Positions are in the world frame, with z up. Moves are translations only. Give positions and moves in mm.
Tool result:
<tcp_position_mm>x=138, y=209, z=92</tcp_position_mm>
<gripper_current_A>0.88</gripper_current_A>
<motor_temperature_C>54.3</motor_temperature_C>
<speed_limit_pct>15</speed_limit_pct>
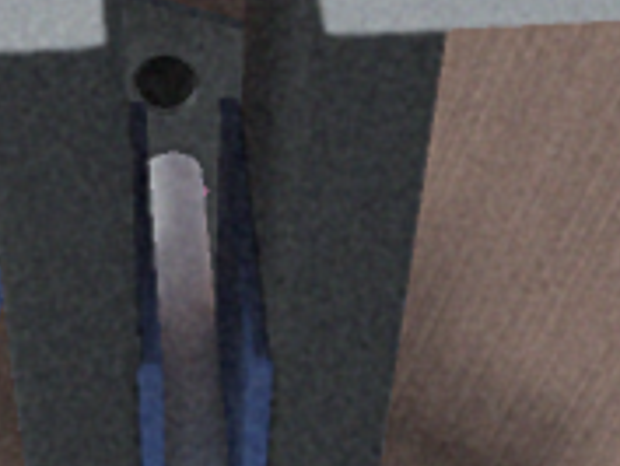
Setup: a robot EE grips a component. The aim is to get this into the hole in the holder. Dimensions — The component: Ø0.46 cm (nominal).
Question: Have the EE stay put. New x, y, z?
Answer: x=138, y=209, z=92
